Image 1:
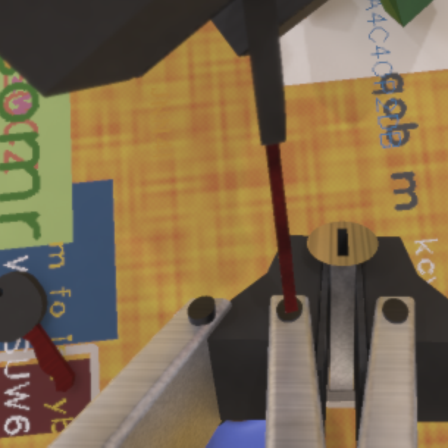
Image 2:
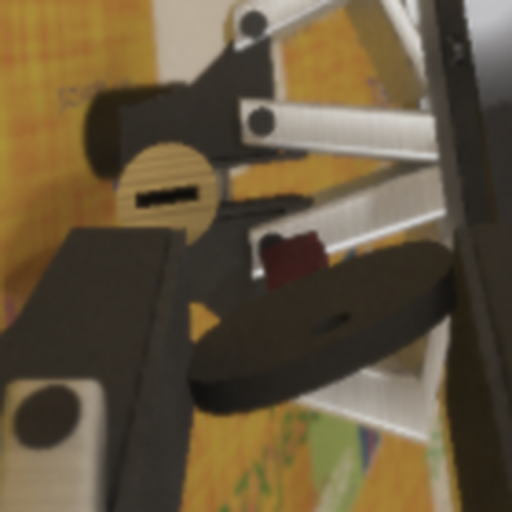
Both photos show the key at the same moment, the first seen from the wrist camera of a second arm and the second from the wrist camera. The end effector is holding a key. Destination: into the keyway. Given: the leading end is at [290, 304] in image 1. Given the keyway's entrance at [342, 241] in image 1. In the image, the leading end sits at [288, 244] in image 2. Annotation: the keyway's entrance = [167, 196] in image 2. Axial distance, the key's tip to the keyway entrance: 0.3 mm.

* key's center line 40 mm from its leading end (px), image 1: [262, 61]
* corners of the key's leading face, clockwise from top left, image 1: [283, 299], [294, 296], [297, 309], [285, 312]
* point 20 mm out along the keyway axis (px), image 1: [343, 151]
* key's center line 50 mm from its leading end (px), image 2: [332, 333]
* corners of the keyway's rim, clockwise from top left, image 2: [135, 192], [198, 183], [200, 200], [136, 209]
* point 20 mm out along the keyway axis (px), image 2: [148, 205]
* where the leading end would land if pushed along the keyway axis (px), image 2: [288, 244]
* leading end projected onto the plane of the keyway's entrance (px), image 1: [290, 306]

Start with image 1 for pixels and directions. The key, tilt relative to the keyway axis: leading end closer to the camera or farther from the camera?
farther

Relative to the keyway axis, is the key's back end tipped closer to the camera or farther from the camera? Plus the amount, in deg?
closer, 4°

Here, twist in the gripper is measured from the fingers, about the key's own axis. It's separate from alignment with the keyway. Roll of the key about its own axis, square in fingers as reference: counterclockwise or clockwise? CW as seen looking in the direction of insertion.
counterclockwise

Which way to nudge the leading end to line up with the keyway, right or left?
right

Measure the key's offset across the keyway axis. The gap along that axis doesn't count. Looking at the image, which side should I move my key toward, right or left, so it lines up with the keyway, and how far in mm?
Right, 9.6 mm

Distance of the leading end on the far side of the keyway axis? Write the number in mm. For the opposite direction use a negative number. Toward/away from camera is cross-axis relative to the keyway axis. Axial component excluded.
-16.4

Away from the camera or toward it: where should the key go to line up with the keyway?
Away from it

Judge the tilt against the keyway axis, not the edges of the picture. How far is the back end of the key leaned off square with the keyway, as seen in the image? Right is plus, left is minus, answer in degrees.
-4°

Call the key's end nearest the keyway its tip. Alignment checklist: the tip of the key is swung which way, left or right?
right

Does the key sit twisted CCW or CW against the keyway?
It sits twisted 14° CCW.

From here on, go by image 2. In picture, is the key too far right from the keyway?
Yes

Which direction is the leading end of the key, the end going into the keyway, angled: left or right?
left
